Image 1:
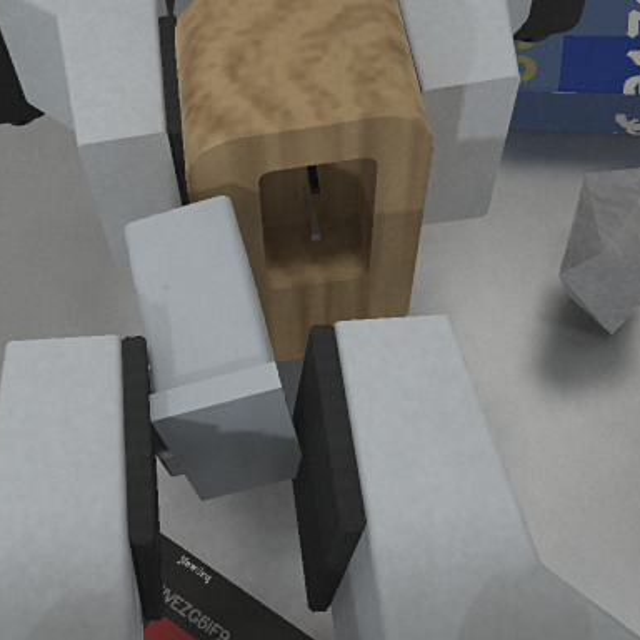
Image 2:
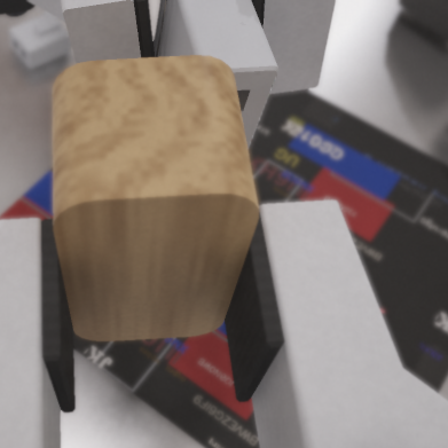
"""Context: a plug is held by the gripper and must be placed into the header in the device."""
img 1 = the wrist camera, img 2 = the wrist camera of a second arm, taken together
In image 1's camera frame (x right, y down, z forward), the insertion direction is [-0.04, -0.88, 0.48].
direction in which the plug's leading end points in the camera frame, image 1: [-0.15, -0.87, 0.46]
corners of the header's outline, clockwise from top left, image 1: (257, 173), (378, 155), (369, 277), (267, 290)
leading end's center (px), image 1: (194, 260)
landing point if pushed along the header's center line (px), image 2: (227, 132)
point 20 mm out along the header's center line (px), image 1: (353, 447)
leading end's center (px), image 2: (225, 121)
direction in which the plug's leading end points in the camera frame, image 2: [0.16, 0.86, -0.48]
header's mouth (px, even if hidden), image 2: (135, 138)
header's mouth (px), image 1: (317, 229)
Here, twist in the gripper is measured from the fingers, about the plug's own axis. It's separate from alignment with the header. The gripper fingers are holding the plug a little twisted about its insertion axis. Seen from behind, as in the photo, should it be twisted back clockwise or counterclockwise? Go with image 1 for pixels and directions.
Clockwise
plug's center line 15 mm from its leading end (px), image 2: (196, 31)
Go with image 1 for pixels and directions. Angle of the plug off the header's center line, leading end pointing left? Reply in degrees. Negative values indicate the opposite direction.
6
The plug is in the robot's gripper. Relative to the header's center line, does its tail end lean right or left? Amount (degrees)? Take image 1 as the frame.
right, 6 degrees
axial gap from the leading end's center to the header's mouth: 2 mm
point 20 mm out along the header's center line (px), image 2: (124, 13)
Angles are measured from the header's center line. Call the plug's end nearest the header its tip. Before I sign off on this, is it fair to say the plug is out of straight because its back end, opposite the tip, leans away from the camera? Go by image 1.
Yes
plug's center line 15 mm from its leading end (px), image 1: (230, 420)
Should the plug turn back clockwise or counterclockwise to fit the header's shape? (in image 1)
clockwise
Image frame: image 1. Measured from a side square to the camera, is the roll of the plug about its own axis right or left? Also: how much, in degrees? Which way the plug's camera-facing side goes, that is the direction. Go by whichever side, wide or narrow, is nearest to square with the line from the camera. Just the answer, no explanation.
left, 5 degrees
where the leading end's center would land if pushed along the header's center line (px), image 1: (193, 245)
